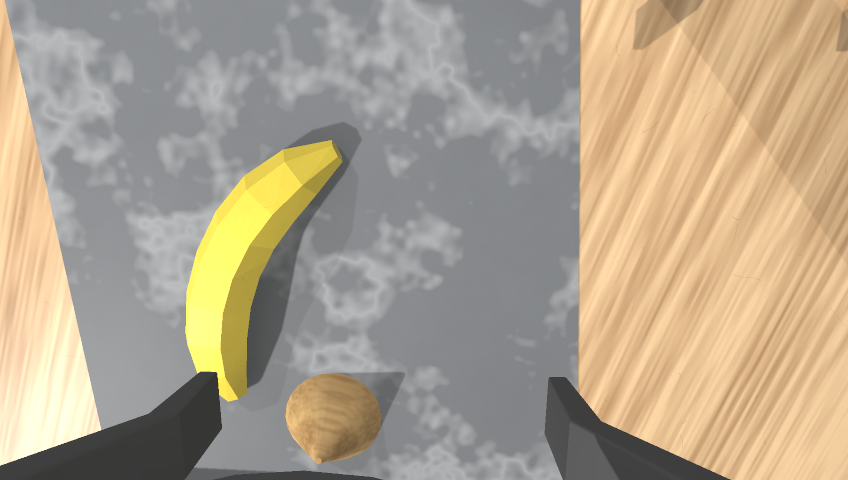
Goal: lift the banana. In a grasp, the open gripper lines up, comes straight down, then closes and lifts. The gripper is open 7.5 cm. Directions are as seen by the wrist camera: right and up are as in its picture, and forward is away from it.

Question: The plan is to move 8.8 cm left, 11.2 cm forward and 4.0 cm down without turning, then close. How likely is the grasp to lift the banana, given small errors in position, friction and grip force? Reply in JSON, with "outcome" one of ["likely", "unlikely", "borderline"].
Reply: {"outcome": "unlikely"}
